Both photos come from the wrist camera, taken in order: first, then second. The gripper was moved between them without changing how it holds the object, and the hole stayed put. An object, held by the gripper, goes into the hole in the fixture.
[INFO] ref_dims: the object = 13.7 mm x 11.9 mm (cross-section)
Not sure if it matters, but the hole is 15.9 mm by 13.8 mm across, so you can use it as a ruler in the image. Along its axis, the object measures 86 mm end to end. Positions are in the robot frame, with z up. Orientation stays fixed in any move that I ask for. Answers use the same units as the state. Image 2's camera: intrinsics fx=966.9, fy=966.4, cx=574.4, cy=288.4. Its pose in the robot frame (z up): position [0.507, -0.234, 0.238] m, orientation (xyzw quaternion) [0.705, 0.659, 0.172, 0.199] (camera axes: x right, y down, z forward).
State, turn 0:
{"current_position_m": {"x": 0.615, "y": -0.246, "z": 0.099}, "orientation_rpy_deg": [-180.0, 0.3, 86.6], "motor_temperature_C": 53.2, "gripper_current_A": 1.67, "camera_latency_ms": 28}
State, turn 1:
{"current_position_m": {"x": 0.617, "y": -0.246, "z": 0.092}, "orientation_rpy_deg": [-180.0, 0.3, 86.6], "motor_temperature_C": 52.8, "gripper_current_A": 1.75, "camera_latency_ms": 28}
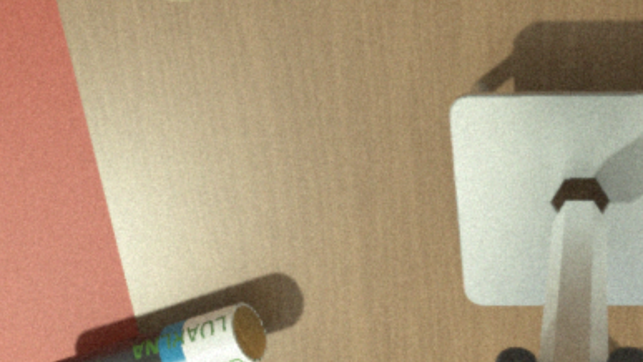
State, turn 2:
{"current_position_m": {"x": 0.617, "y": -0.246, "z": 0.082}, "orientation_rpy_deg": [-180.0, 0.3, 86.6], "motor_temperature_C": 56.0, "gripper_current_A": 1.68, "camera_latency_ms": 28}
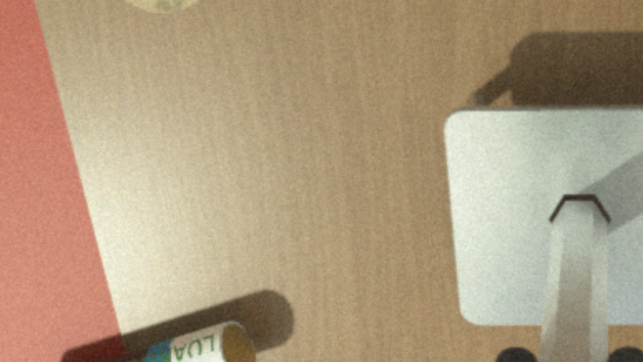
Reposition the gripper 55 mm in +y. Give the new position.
{"x": 0.617, "y": -0.191, "z": 0.082}
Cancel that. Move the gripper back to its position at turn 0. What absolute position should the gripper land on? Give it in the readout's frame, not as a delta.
{"x": 0.615, "y": -0.246, "z": 0.099}
